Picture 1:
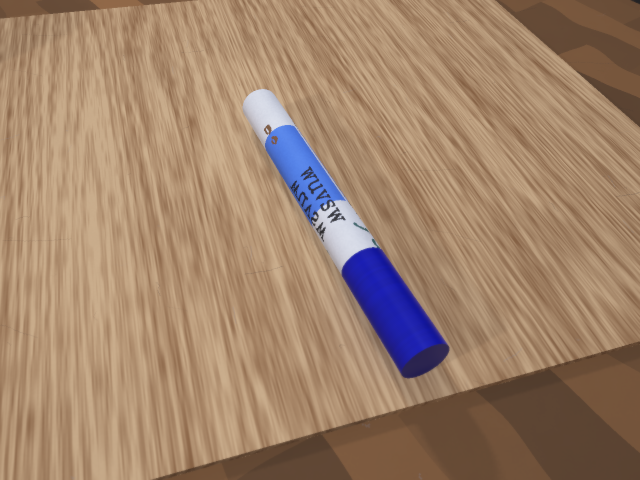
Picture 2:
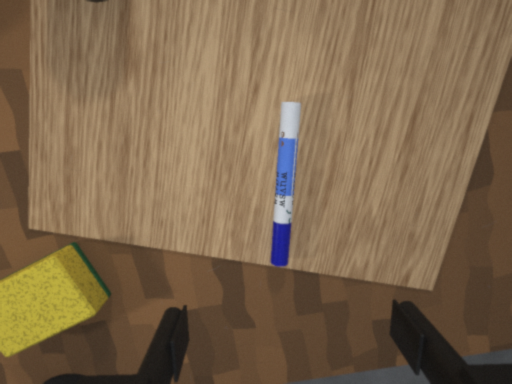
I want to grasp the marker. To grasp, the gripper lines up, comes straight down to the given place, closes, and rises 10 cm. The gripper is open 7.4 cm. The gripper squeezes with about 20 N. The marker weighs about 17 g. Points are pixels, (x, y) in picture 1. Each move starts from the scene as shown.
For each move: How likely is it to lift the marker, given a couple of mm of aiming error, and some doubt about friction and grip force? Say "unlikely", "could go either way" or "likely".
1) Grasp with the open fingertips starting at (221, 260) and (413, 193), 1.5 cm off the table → unlikely
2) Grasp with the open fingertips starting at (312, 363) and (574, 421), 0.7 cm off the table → unlikely
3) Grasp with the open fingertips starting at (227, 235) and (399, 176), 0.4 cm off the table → likely
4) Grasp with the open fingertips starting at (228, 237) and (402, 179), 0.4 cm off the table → likely
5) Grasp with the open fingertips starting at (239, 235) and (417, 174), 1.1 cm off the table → could go either way
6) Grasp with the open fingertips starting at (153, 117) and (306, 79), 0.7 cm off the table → unlikely
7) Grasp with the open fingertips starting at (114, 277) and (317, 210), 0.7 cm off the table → unlikely
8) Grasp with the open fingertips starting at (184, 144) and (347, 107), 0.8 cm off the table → likely
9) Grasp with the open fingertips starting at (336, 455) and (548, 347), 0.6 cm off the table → unlikely
